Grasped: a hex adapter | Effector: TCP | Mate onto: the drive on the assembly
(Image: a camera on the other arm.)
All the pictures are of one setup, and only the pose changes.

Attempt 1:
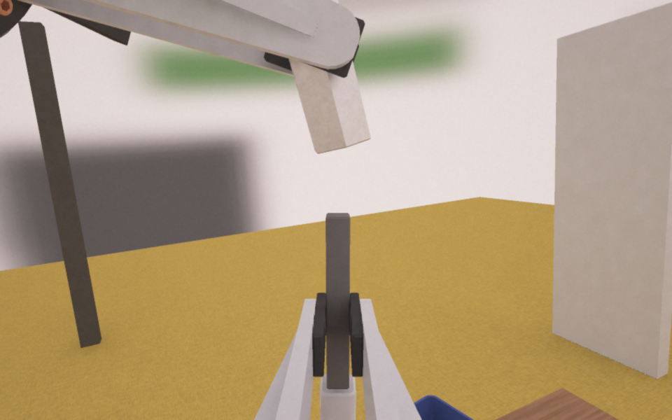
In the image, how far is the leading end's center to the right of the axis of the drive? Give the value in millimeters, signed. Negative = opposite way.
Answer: 1.0

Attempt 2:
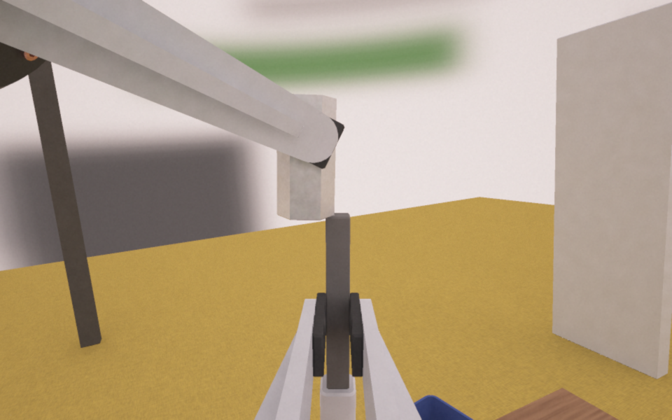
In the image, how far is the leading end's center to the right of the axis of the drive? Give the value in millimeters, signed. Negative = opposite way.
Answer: -8.3
